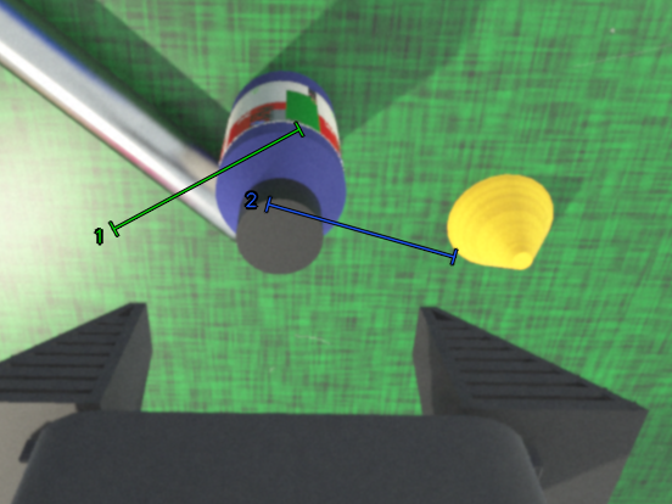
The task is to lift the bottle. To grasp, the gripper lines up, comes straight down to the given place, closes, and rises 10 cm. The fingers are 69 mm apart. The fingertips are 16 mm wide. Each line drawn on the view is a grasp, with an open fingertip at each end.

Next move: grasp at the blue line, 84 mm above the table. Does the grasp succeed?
No.
